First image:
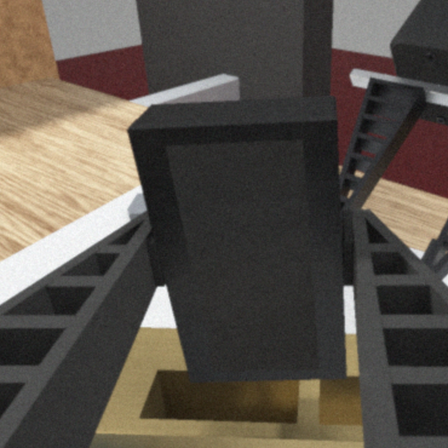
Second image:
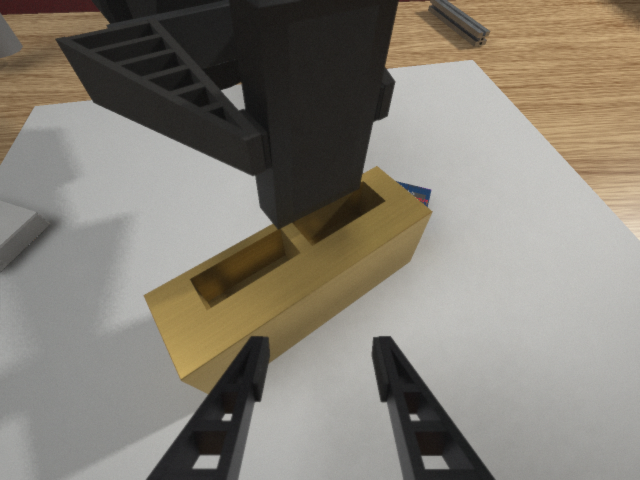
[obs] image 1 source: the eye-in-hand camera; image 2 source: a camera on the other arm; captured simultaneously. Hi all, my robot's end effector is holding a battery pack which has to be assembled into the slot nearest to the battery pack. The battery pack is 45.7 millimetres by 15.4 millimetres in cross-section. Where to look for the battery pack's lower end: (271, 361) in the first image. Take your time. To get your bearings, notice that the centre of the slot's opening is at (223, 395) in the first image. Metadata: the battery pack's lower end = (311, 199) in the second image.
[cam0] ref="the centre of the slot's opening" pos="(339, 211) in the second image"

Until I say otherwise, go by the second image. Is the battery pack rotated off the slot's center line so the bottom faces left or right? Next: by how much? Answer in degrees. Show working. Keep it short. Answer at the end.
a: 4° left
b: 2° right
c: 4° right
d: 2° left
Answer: Bottom at (311, 199)
50 mm back along its center line: (315, 94)
If it were straight, that would be at (306, 98)
The difference has a component of 9.3 px right
At about 2.97 px/mm, that's 9.3 / 2.97 = 3.1 mm
Its top leans asin(3.1 / 50) = 4° that way, so its bottom points left
=> a
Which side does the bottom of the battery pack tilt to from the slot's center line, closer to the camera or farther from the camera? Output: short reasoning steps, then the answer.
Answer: Bottom at (311, 199)
50 mm back along its center line: (315, 94)
If it were straight, that would be at (306, 98)
The difference has a component of 4.0 px farther from the camera
At about 1.68 px/mm, that's 4.0 / 1.68 = 2.4 mm
Its top leans asin(2.4 / 50) = 3° that way, so its bottom points closer to the camera
=> Closer
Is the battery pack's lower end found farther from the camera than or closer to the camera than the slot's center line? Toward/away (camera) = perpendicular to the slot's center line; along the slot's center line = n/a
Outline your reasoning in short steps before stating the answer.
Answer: The second image: bottom at (311, 199), slot at (339, 211)
The first image: bottom at (271, 361), slot at (223, 395)
Let g be the gap along the axis, d the offset away from the second image's camera, and s the offset to the right in the second image
s ≈ -14.1 mm
In the second image it looks 4.8 mm out along the axis: 0.64 g + 0.77 d + 0.05 s = 4.8
In the first image it looks 6.8 mm out along the axis: 0.63 g - 0.47 d + 0.61 s = 6.8
Solving: g = 18.4 mm, d = -8.1 mm
=> Closer
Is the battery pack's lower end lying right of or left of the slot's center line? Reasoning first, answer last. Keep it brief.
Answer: Bottom at (311, 199), slot at (339, 211)
Gap along the axis ≈ 18.3 mm
Pushed straight in, it lands at (312, 222)
Its miss has a component of 27.0 px left
Scale that way ≈ 1.91 px/mm
Offset = 27.0 / 1.91 = 14.1 mm
=> Left
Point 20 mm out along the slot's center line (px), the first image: (219, 350)
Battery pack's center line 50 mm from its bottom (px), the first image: (251, 222)
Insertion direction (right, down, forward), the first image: [-0.02, 0.89, 0.46]
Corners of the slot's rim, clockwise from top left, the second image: (291, 221), (363, 181), (386, 200), (312, 246)
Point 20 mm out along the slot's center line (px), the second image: (341, 184)
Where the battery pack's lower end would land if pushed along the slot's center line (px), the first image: (272, 402)
